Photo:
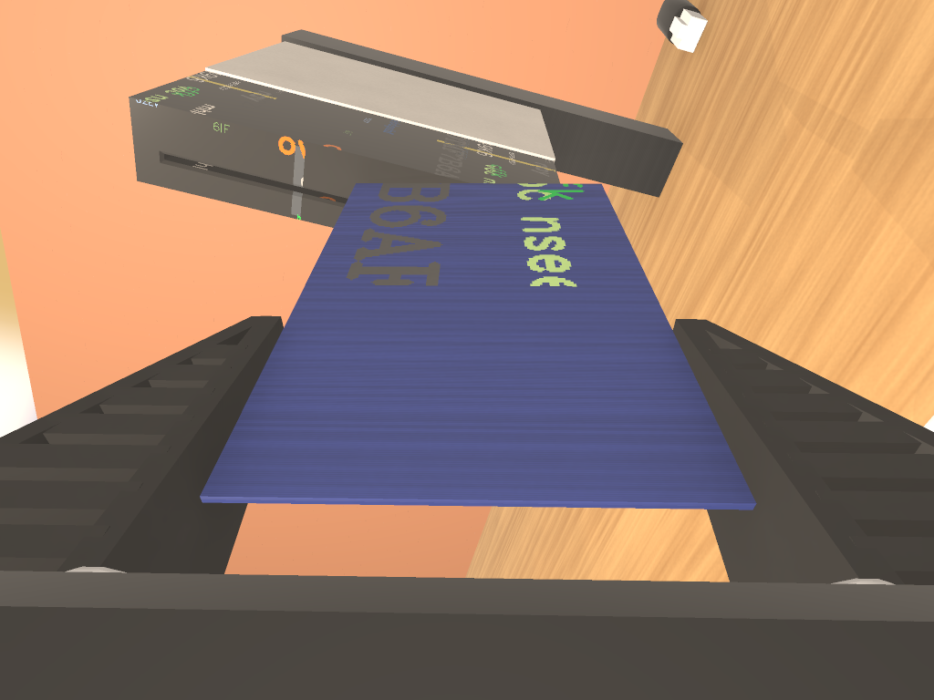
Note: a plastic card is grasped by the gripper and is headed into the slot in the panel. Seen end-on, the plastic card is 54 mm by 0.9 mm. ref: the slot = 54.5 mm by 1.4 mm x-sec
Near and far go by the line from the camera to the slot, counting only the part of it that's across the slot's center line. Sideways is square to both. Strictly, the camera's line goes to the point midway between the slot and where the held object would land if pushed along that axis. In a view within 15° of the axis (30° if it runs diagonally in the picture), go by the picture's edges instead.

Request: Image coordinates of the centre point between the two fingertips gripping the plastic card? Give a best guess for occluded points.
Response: [476, 343]
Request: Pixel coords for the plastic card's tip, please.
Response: [478, 185]
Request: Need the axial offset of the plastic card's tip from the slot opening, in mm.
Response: 1
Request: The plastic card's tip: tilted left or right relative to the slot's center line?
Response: Left
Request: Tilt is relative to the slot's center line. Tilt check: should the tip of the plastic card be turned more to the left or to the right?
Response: right
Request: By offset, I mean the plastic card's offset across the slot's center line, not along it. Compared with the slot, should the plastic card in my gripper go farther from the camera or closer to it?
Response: It should go farther from the camera.
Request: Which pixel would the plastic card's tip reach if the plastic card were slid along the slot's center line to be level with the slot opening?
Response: [478, 183]
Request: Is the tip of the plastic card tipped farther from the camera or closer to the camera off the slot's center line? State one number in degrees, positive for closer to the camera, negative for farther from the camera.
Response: 1.4
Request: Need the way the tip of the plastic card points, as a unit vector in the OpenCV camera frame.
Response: [0.02, -0.60, 0.80]
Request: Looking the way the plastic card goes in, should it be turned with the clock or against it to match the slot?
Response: With it
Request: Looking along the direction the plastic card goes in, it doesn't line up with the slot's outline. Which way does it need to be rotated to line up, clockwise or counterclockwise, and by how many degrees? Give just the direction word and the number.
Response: clockwise 13.6
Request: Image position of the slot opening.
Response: [285, 187]
